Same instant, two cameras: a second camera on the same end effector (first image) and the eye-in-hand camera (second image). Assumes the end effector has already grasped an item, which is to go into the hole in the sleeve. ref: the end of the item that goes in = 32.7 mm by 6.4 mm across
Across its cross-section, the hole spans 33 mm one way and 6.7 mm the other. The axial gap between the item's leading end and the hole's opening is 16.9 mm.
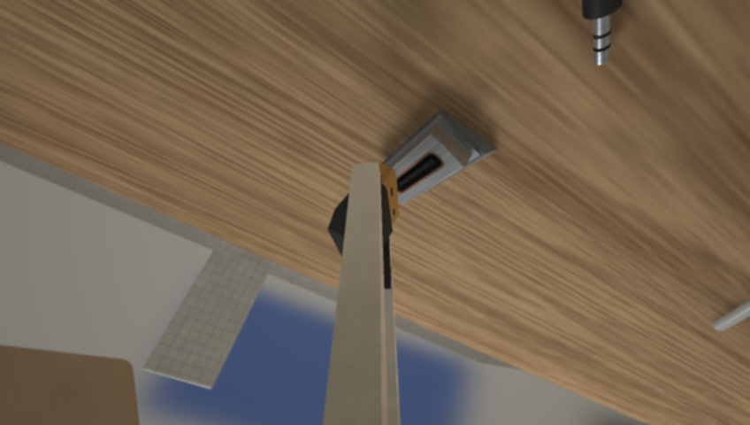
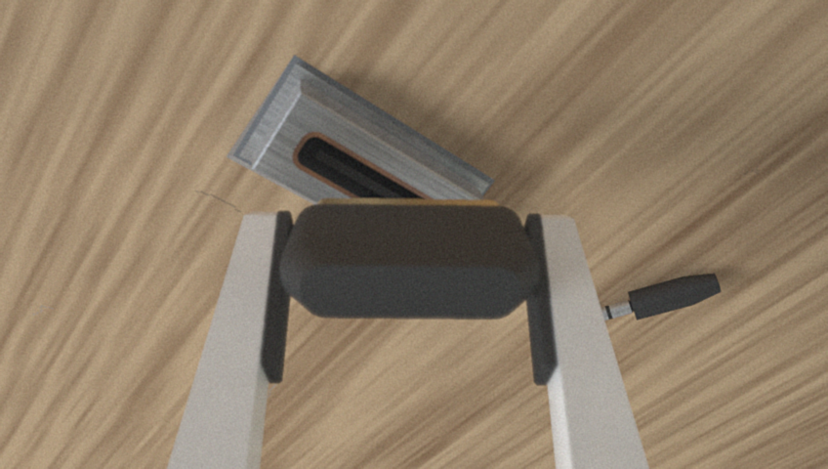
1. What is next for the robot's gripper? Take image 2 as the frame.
Swing the item's back end 6 deg right and 8 deg away from the camera, pivoting on its leading end. Roll it 34 deg clockwise, as seen from its back end. Shift the item 4.8 mm left and 0.8 mm away from the camera. Then guide it straight in.
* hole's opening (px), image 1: [414, 174]
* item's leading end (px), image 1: [391, 192]
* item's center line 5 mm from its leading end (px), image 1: [384, 201]
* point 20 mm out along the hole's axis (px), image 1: [392, 206]
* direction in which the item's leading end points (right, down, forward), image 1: [0.58, -0.73, 0.36]
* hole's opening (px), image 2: [373, 187]
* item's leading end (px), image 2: [408, 215]
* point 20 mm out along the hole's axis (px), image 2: [385, 234]
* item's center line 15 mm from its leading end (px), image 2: [409, 249]
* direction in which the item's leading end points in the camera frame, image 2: [-0.01, -0.39, 0.92]
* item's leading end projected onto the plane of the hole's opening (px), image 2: [395, 177]
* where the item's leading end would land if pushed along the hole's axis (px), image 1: [410, 165]
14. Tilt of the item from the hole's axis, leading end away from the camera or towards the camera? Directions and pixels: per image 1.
towards
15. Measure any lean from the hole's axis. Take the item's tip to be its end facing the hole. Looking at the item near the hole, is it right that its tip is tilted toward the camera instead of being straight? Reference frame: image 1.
Yes
